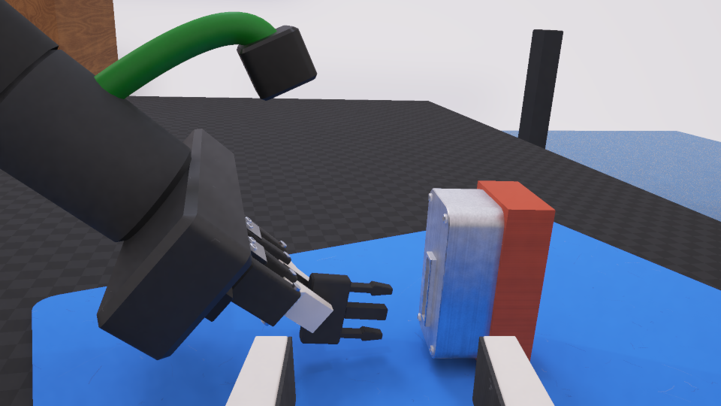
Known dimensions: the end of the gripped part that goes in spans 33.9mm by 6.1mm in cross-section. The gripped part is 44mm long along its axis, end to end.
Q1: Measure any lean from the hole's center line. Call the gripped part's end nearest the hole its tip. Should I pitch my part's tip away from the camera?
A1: No.

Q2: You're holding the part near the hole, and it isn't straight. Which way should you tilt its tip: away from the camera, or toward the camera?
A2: toward

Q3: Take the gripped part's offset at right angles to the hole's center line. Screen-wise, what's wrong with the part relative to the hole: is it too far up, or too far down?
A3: It's too far down on the screen.

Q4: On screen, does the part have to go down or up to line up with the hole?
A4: Up

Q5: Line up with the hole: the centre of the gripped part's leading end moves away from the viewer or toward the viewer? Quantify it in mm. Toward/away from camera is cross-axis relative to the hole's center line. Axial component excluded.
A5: Hard to tell from this view: probably between 15.0 mm toward and 5.0 mm toward. A closer look or another angle would help.

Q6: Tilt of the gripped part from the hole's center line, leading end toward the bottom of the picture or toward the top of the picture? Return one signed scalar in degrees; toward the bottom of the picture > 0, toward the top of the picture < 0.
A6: 3

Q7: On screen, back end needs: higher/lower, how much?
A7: Lower, 3°

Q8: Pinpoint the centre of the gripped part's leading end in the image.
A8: (385, 312)

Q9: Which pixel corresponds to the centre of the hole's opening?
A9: (425, 289)

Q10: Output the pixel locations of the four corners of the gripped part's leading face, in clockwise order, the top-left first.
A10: (389, 284), (393, 289), (381, 339), (378, 333)

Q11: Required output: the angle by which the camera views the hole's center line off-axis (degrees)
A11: 77 deg

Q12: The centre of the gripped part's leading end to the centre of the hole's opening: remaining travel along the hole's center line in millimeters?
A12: 19.9 mm

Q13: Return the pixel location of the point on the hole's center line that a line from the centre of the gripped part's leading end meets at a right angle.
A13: (388, 289)

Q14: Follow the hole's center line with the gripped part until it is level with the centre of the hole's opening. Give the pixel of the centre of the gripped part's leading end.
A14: (421, 311)
